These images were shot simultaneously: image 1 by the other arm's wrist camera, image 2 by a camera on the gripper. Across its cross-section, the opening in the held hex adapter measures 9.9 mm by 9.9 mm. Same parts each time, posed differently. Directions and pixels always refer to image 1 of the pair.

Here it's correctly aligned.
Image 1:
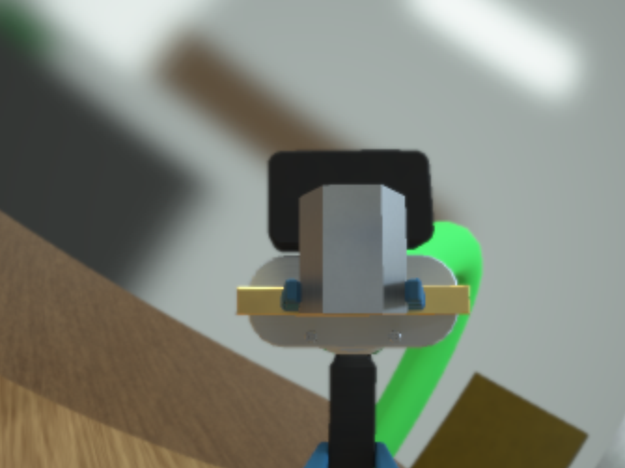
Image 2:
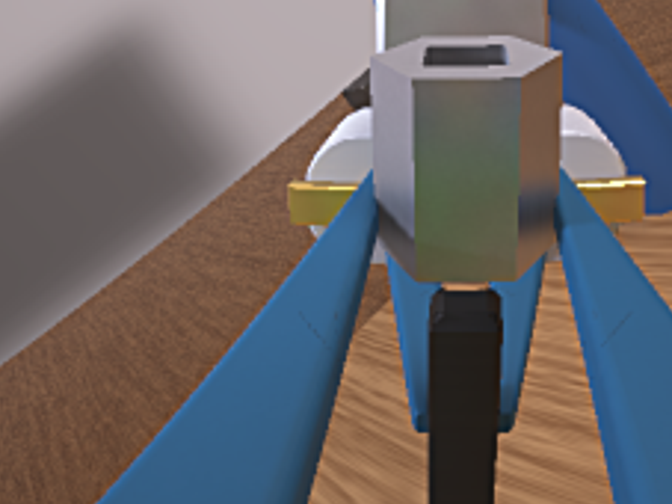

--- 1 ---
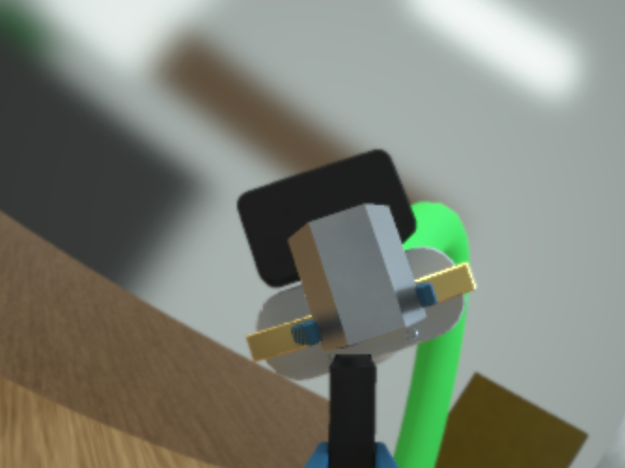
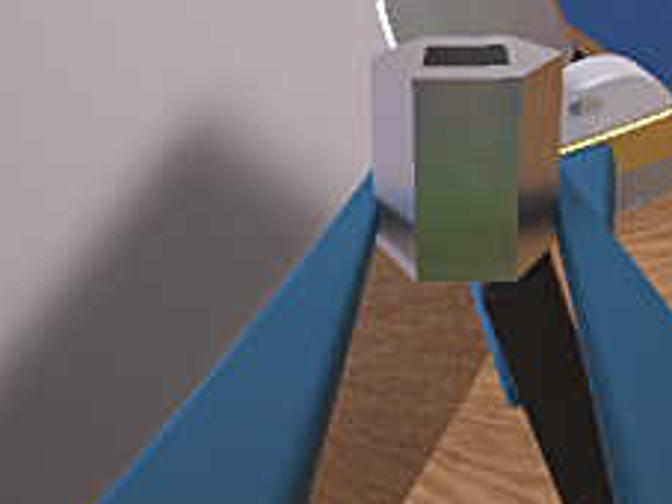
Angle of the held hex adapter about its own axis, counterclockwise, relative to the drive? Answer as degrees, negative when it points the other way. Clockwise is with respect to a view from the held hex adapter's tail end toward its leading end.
0

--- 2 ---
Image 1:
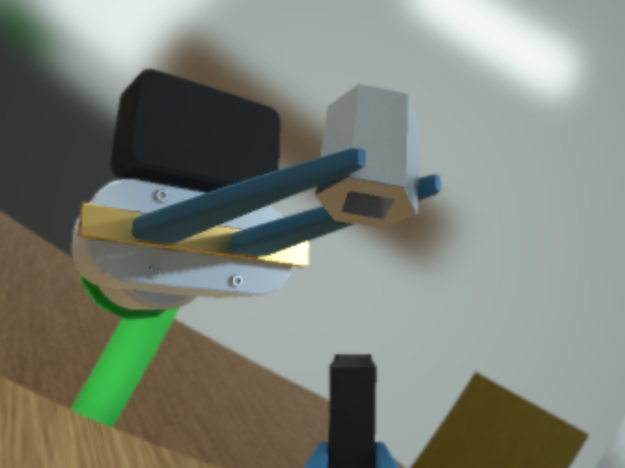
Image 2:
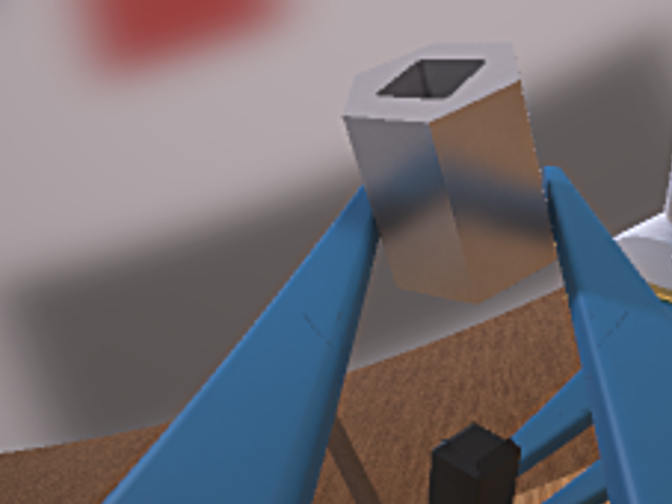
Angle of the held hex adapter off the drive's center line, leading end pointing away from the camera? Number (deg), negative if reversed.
-16
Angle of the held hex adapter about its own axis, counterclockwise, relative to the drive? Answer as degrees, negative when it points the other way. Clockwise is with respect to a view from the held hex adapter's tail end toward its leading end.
11

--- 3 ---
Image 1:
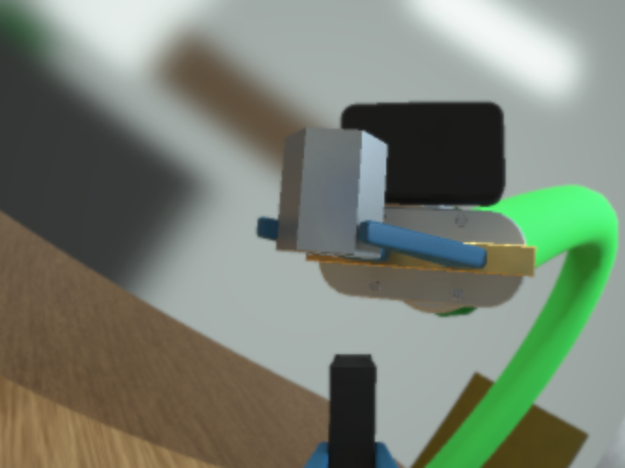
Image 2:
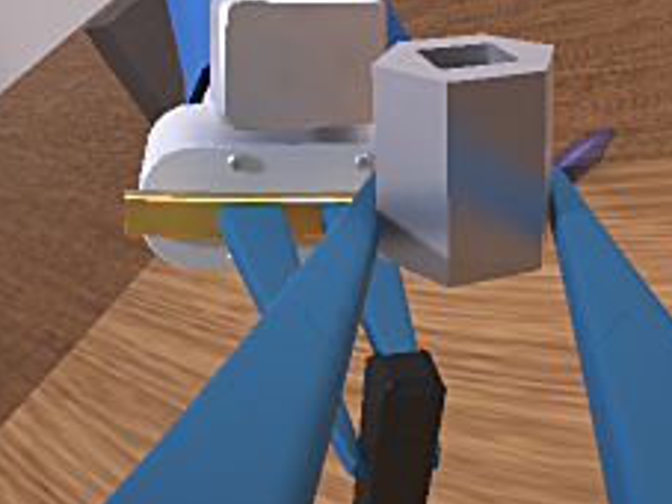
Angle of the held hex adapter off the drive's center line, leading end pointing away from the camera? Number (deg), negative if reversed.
5
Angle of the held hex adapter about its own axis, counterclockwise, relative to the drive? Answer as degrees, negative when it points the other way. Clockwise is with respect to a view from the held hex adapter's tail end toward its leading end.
0

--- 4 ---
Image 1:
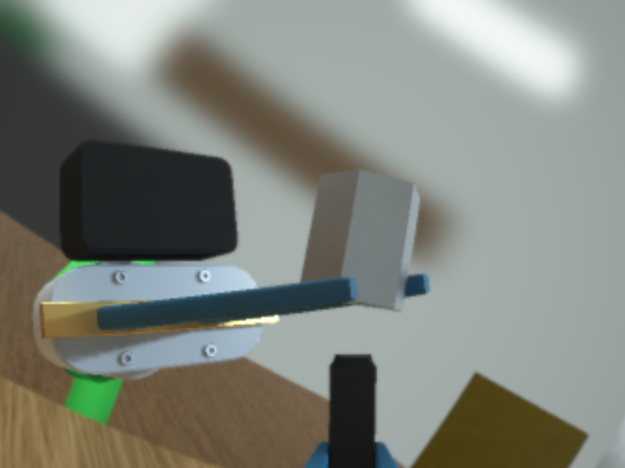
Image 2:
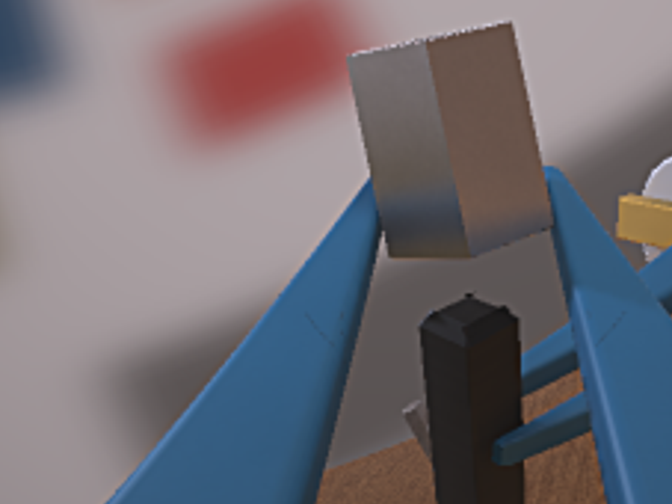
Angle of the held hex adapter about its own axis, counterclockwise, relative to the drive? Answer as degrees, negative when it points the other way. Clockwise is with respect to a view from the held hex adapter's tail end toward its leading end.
16

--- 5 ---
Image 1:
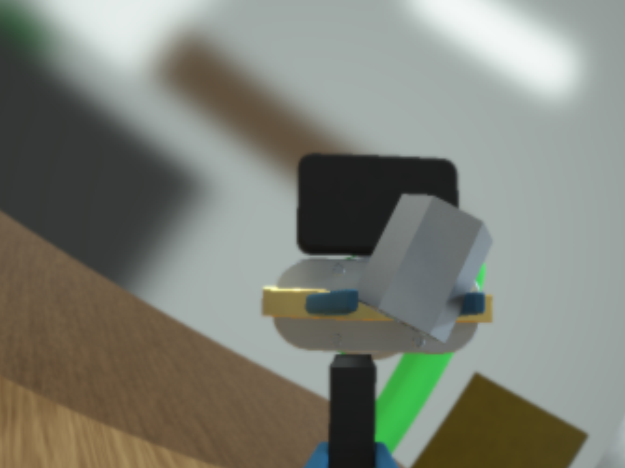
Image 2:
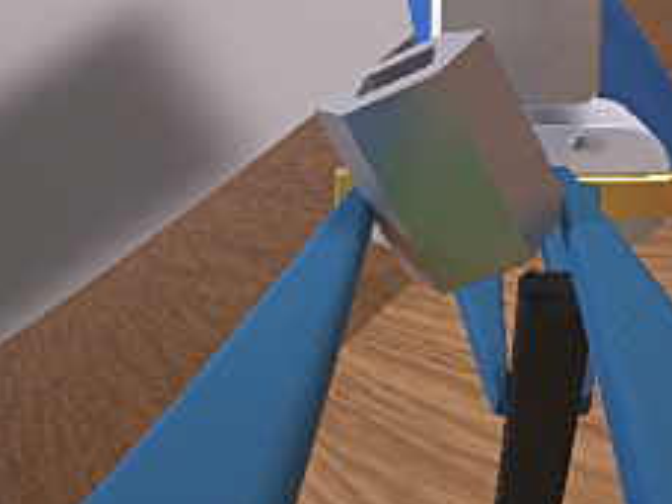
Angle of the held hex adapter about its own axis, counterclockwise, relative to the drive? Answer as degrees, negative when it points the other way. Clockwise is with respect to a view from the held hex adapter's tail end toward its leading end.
1
